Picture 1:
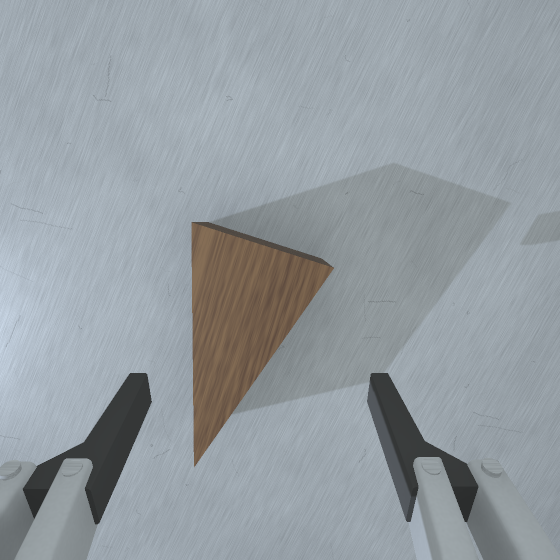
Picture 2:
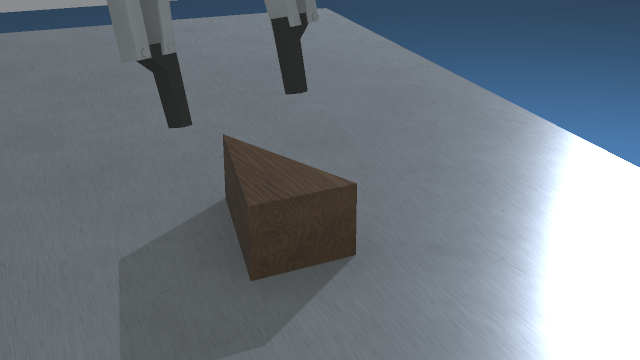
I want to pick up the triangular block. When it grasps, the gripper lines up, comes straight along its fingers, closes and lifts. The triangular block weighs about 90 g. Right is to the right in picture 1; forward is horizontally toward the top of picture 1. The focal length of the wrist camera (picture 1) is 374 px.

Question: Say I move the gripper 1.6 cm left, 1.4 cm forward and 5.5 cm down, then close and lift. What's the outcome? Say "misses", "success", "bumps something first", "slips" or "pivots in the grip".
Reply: success

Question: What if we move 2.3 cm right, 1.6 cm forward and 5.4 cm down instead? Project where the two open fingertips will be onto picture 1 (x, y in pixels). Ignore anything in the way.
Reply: (231, 307) and (388, 307)

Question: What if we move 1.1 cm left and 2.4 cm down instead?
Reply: (143, 362) and (328, 362)

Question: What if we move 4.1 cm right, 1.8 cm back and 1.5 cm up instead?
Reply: (266, 461) and (505, 460)

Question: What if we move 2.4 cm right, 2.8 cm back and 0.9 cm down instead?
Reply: (223, 445) and (421, 444)
